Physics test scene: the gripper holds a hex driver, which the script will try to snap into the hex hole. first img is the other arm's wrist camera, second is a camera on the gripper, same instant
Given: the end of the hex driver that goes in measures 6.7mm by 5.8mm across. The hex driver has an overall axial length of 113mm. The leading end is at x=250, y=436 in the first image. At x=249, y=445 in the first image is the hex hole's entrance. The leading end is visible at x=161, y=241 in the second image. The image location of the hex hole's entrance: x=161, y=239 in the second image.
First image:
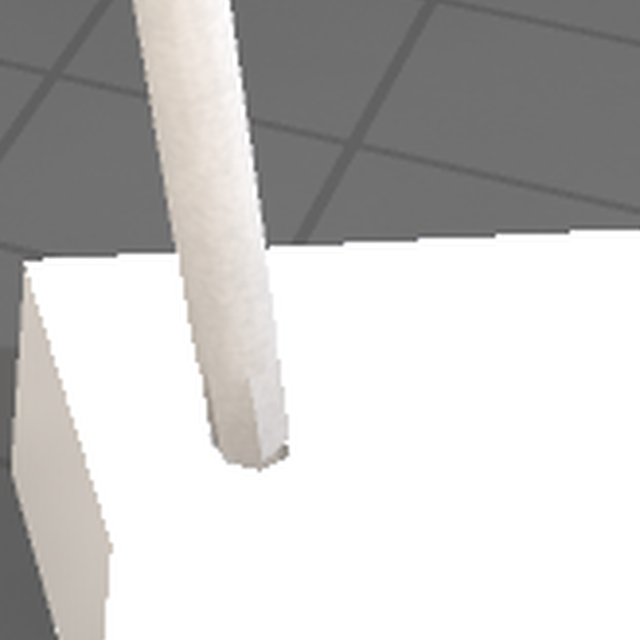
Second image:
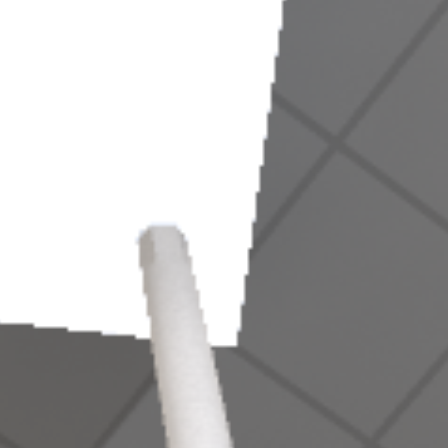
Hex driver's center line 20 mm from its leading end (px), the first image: x=222, y=258
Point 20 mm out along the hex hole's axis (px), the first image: x=273, y=238
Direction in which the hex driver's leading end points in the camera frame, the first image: [0.22, 0.73, 0.65]
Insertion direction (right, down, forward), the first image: [0.00, 0.84, 0.54]
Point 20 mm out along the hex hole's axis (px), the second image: x=160, y=284
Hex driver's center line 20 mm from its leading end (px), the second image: x=177, y=324
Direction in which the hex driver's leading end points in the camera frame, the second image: [-0.07, -0.57, 0.82]
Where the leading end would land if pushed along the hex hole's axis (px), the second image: x=162, y=240
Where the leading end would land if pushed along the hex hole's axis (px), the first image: x=249, y=445
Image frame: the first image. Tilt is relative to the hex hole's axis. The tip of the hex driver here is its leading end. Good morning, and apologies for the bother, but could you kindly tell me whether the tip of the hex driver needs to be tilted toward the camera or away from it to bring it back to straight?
Toward
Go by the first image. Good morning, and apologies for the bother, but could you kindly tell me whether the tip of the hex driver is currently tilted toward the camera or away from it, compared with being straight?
Away
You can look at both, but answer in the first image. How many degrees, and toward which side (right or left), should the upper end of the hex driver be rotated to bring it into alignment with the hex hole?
10° to the right
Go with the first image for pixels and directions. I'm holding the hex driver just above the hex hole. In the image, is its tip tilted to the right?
Yes
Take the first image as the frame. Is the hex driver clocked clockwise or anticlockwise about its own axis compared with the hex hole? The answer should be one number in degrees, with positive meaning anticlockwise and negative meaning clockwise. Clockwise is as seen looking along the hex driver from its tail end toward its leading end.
4
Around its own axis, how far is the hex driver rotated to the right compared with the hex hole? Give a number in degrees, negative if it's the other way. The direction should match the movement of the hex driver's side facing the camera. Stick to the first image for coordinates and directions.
4
